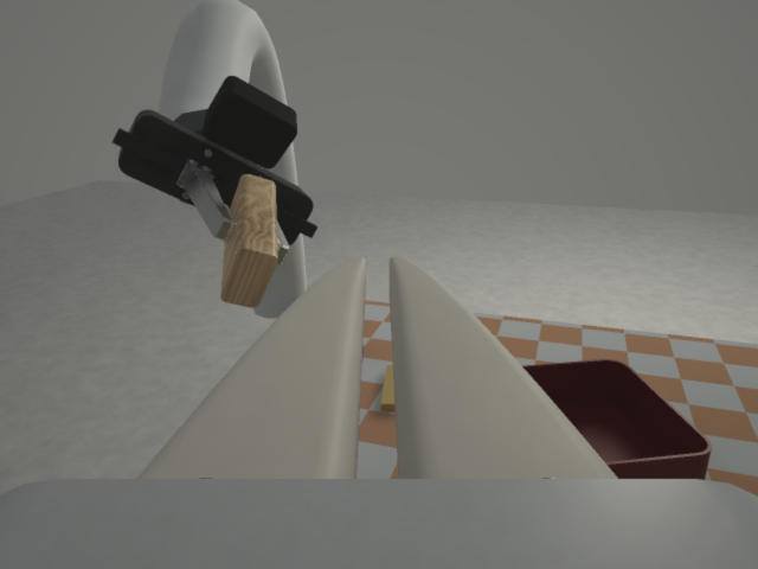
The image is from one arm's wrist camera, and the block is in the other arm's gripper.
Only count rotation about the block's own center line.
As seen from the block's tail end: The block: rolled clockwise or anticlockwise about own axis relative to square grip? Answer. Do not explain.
clockwise
